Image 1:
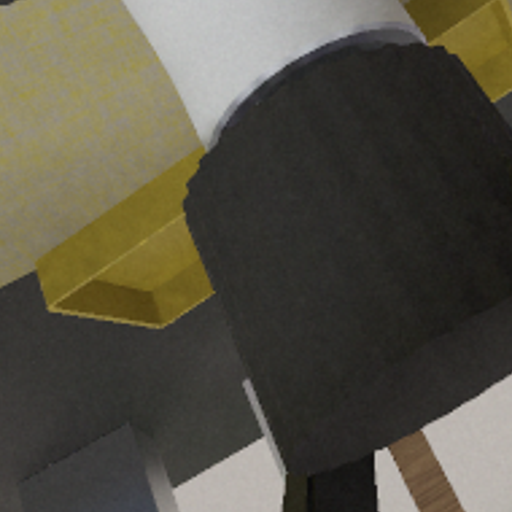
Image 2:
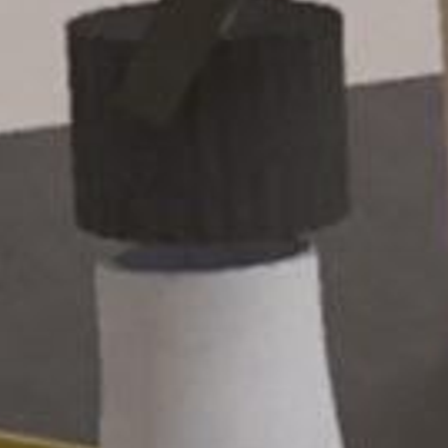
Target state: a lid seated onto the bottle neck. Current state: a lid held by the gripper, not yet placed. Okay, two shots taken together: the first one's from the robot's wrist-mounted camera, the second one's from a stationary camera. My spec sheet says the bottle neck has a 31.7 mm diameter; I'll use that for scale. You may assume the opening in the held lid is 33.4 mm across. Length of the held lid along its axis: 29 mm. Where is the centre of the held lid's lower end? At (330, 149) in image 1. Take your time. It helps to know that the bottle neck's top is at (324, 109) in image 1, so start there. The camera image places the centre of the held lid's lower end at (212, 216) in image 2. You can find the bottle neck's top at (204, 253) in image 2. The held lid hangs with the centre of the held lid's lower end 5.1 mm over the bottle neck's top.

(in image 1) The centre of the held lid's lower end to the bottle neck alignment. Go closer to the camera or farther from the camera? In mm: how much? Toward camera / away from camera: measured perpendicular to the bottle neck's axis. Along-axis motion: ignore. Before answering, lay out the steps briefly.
Image 1: leading end at (330, 149), bottle neck at (324, 109)
Image 2: leading end at (212, 216), bottle neck at (204, 253)
Let g be the gap along the axis, d the offset away from image 1's camera, and s the offset to the right in image 1
s ≈ -1.9 mm
In image 1 it looks 4.6 mm out along the axis: 0.91 g + 0.42 d = 4.6
In image 2 it looks 1.5 mm across the axis (right is positive): -0.55 d - 0.84 s = 1.5
Solving: g = 5.0 mm, d = 0.2 mm
=> Closer, 0.2 mm

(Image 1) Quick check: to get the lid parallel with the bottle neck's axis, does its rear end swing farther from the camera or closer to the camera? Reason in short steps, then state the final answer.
Leading end at (330, 149)
20 mm back along its center line: (413, 297)
If it were straight, that would be at (416, 297)
The difference has a component of 1.6 px closer to the camera
At about 2.04 px/mm, that's 1.6 / 2.04 = 0.8 mm
Its rear end leans asin(0.8 / 20) = 2° that way, so its leading end points farther from the camera
=> Farther

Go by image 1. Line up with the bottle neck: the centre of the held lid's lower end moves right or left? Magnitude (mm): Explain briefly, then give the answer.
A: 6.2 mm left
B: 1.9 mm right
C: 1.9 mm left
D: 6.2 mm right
Leading end at (330, 149), bottle neck at (324, 109)
Gap along the axis ≈ 5.1 mm
Pushed straight on, it lands at (312, 117)
Its miss has a component of 15.0 px left
Scale that way ≈ 7.81 px/mm
Offset = 15.0 / 7.81 = 1.9 mm
=> B
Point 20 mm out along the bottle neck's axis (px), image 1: (406, 247)
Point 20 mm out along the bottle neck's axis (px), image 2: (194, 115)
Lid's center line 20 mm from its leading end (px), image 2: (206, 78)
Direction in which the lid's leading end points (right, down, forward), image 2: [0.04, 0.96, 0.27]
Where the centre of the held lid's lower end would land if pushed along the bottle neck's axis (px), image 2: (215, 250)

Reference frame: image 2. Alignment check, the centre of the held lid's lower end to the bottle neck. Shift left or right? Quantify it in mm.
Left, 1.5 mm

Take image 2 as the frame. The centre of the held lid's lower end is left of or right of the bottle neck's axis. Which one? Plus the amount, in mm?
Right, 1.5 mm
